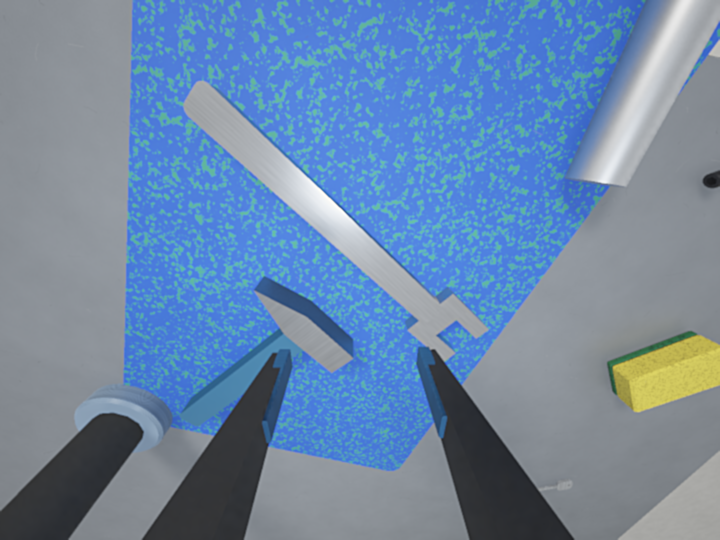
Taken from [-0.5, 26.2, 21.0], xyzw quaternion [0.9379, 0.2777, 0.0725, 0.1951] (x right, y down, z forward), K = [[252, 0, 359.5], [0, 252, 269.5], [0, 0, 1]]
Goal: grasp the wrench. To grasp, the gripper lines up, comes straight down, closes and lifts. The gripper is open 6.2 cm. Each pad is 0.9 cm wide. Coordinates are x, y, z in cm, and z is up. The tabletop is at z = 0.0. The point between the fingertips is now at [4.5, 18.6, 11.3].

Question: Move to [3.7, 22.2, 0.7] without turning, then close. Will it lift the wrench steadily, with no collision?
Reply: No
